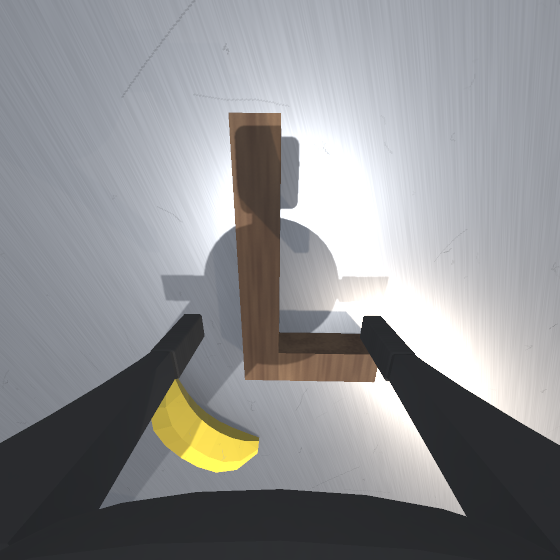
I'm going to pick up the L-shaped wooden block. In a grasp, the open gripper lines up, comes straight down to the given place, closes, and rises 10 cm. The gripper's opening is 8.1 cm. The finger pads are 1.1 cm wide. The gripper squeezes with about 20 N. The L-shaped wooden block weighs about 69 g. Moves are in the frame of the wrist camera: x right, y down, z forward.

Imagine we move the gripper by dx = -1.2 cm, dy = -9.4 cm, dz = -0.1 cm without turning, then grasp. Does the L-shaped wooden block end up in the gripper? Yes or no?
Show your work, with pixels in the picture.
Open fingertips: (179, 142) and (338, 141)
Their height above the table: 1.0 cm
Way in: clear.
The fingers overlap it by 1.3 cm from their tips.
Width at the pads: 2.2 cm
Once gripped, the pads press on it head-on.
Weight: about 69 g
Center of mass: (282, 299), 8.8 cm horizontally from the middle of where it's gripped
The pads can hold that.
Answer: Yes

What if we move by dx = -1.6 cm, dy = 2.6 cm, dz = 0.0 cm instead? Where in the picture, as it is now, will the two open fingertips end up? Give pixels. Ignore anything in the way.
(172, 376) and (329, 377)

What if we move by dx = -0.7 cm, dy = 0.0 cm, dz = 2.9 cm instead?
(209, 315) and (332, 316)

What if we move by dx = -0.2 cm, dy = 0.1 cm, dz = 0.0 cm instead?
(200, 328) and (357, 329)

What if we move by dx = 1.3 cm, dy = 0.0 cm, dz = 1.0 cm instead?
(233, 321) and (377, 322)
